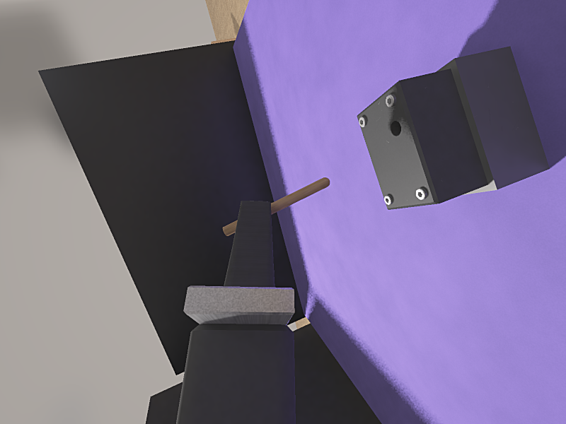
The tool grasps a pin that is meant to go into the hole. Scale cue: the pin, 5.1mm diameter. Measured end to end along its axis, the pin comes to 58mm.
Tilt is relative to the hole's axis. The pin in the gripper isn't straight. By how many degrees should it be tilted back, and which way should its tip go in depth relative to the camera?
19°, tip away from the camera

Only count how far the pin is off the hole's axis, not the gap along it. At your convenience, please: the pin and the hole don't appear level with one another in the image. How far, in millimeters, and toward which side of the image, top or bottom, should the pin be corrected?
Toward the top, 13.8 mm

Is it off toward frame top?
No

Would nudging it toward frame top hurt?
No

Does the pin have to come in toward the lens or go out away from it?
in

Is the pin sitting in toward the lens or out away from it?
out

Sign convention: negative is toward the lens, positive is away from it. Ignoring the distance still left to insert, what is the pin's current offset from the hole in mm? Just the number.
20.4

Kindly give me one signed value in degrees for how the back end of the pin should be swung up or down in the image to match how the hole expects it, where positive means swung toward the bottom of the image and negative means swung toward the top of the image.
-10°

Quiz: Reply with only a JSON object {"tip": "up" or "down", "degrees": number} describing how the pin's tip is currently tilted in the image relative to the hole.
{"tip": "up", "degrees": 10}
